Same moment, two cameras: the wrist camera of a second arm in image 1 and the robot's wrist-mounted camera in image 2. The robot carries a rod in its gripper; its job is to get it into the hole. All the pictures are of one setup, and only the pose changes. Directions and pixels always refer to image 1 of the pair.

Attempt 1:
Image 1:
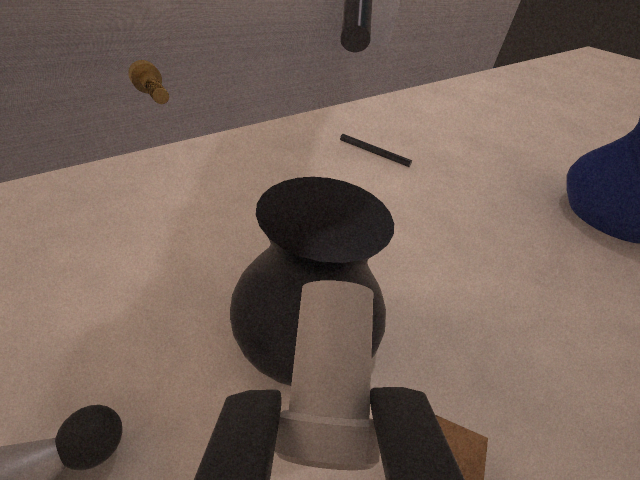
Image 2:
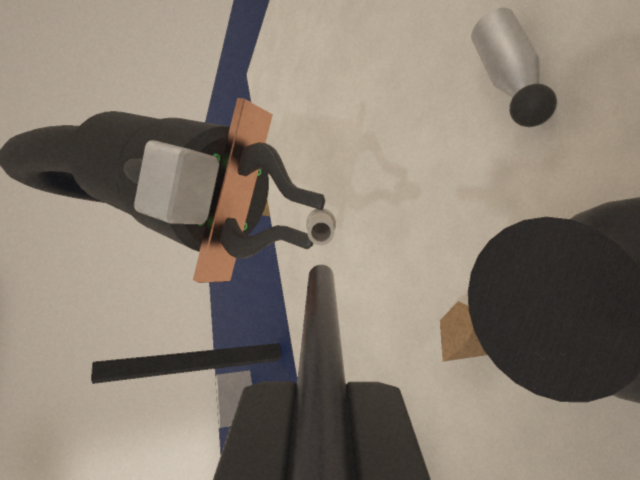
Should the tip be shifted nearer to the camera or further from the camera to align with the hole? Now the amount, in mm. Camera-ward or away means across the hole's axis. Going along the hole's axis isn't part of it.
0.0 mm

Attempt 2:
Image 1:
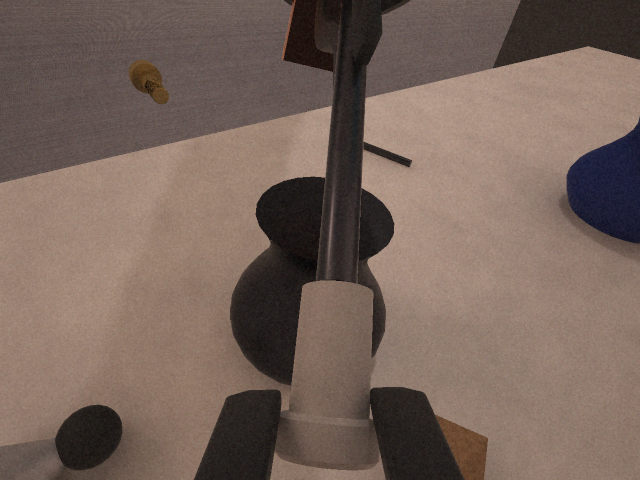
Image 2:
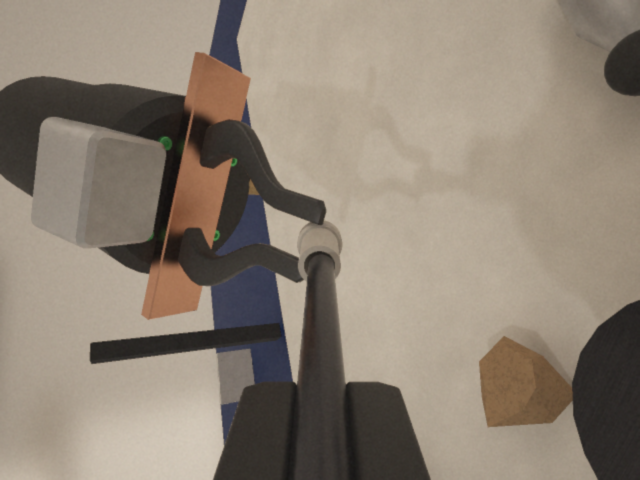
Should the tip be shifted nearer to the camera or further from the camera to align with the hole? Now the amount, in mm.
0.4 mm nearer

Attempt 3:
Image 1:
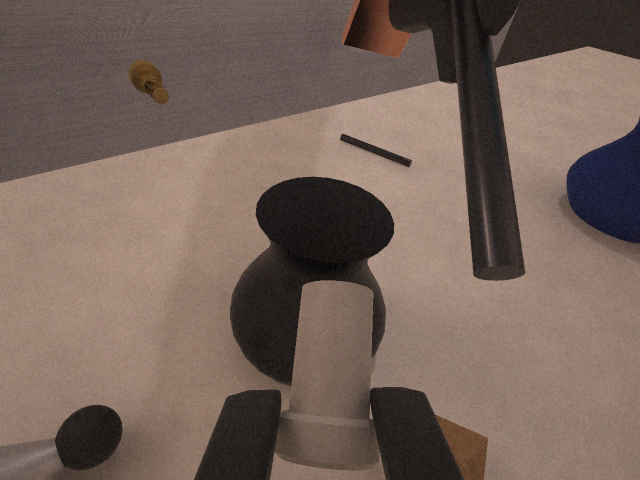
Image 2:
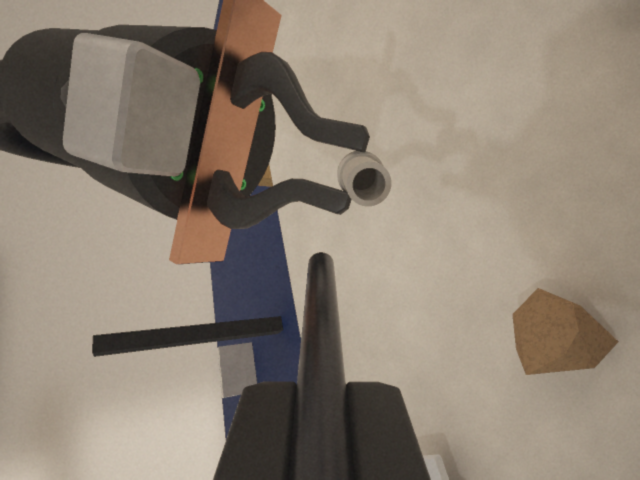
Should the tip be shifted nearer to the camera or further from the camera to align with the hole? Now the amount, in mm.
0.9 mm further

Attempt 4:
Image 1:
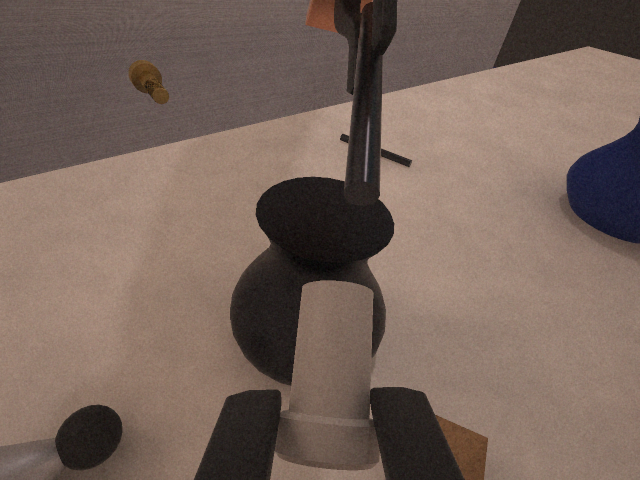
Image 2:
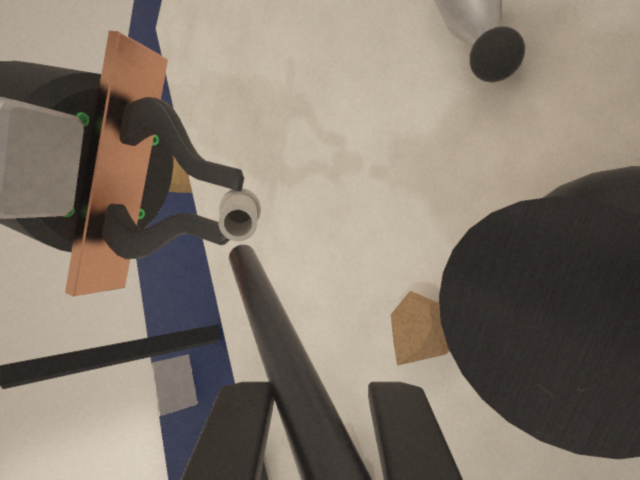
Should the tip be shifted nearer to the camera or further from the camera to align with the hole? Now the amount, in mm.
2.7 mm nearer

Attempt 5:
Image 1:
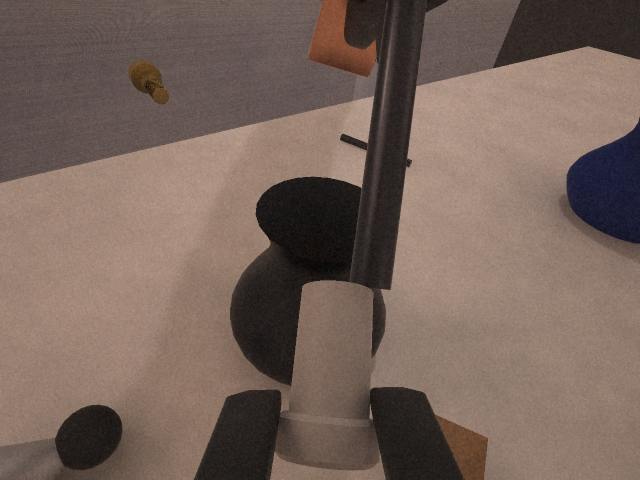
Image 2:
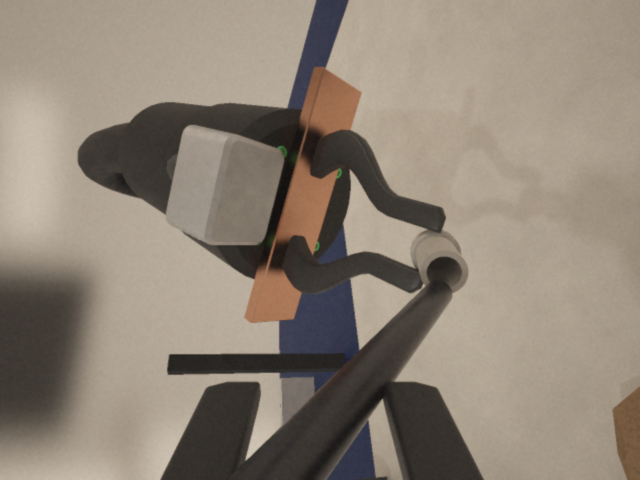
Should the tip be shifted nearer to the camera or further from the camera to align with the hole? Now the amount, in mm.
0.5 mm nearer
